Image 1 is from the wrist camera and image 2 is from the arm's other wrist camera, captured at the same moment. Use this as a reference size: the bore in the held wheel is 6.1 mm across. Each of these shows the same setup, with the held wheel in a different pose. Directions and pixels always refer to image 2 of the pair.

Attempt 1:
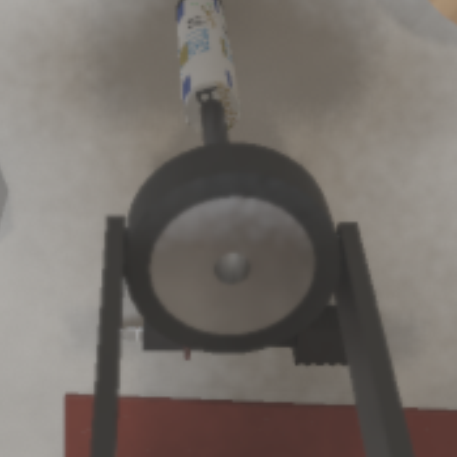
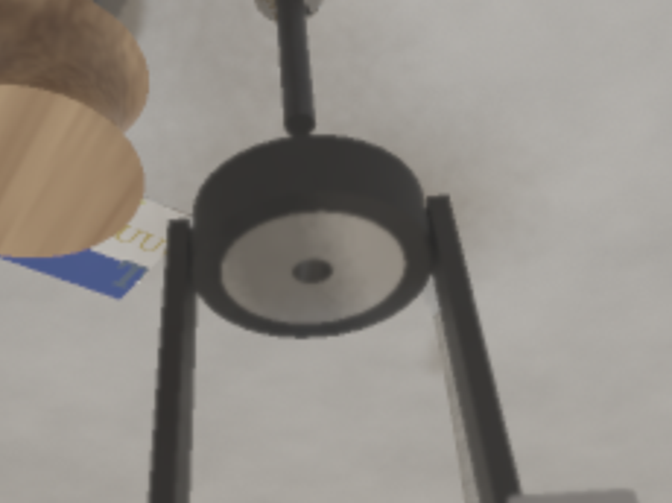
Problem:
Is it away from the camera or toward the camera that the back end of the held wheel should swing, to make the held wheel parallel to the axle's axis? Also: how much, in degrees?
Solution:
0°
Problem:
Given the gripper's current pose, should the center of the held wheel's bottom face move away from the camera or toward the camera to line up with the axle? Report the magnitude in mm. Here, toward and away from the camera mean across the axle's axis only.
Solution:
0 mm
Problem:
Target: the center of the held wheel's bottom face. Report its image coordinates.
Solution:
(307, 211)

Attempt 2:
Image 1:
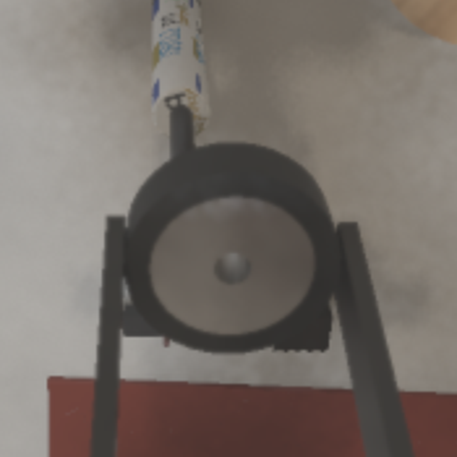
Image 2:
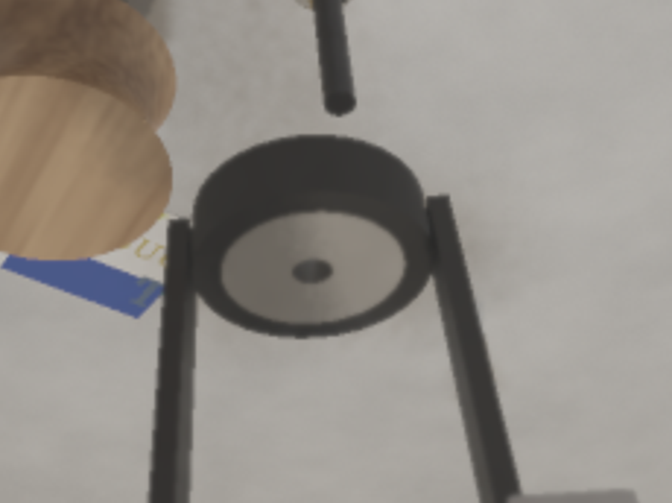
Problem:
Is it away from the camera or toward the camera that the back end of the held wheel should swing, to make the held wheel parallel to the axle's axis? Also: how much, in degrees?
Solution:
Toward, 3°
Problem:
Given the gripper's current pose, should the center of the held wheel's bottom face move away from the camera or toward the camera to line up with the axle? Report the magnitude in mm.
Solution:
Toward, 4 mm
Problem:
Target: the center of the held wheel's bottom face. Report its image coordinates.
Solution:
(307, 211)

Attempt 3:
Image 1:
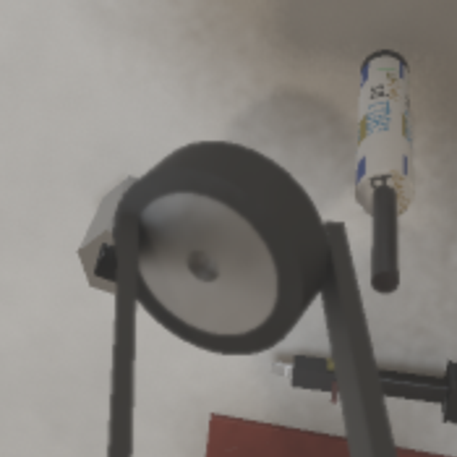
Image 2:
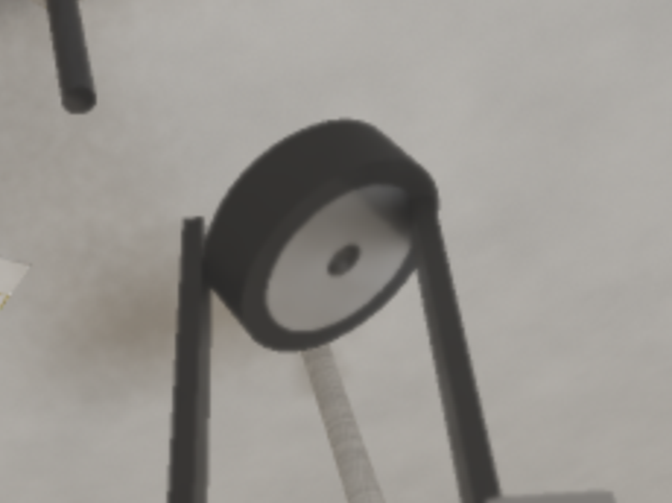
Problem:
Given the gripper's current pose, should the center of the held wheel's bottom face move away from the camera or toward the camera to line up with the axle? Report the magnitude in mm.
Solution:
Toward, 19 mm
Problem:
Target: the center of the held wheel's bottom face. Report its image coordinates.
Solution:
(299, 215)
